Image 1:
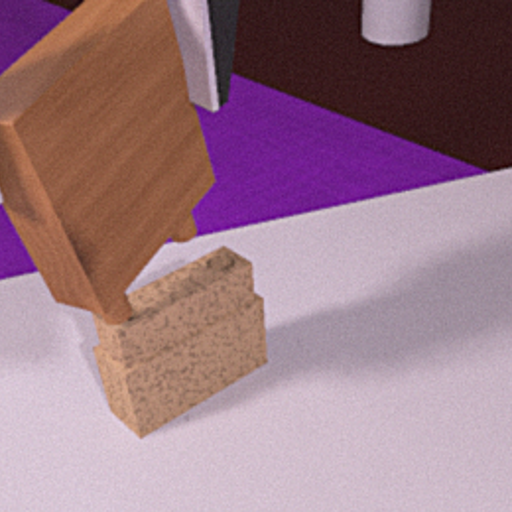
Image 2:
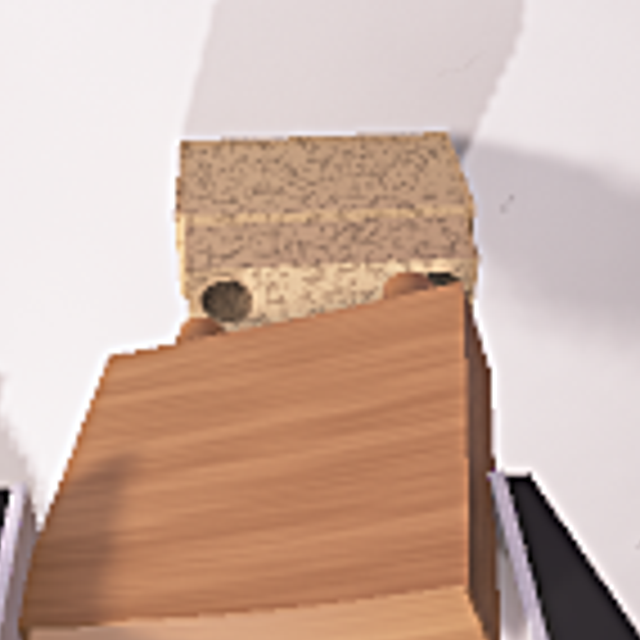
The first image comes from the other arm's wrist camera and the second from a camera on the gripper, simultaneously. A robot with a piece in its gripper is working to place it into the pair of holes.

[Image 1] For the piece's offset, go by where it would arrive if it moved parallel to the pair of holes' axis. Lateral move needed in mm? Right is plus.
5.8 mm
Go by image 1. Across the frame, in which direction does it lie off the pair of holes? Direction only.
left
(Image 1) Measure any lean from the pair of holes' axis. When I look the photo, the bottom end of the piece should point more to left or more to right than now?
left
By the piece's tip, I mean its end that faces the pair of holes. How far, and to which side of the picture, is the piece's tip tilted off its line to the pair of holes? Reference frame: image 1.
9° to the right
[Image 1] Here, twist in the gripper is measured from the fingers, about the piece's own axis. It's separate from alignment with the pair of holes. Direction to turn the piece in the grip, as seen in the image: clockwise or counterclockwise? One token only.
clockwise
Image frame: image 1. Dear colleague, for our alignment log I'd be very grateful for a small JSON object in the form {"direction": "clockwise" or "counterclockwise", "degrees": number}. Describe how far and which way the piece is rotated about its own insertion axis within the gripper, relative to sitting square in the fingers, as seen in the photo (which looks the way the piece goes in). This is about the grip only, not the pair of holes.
{"direction": "counterclockwise", "degrees": 20}
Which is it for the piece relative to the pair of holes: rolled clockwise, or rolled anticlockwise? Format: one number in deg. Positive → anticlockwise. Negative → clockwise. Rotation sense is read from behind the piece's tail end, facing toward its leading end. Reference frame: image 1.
+20
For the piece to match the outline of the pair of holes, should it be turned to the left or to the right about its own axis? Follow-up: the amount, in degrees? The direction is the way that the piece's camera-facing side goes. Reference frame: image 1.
20 degrees left
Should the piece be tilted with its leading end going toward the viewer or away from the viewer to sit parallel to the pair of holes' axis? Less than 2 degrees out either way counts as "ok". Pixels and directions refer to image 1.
toward
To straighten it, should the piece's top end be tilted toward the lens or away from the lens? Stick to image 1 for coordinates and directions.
Away from the lens, 5 degrees.
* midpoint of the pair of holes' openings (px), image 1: (174, 286)
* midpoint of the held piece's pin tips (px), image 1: (152, 274)
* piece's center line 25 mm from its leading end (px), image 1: (124, 203)
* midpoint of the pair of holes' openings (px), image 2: (332, 297)
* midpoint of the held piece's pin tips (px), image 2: (303, 313)
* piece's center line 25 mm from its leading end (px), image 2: (285, 418)
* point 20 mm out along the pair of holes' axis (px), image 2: (344, 374)
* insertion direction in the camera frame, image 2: [-0.03, -0.48, 0.87]
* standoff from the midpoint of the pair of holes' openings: 6.4 mm
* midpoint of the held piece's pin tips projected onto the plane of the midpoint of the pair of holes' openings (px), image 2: (301, 290)
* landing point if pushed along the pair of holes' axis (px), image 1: (155, 291)
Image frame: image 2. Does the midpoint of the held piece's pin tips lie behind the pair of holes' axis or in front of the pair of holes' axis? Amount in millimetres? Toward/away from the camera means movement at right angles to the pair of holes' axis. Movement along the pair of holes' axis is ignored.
2.5 mm in front
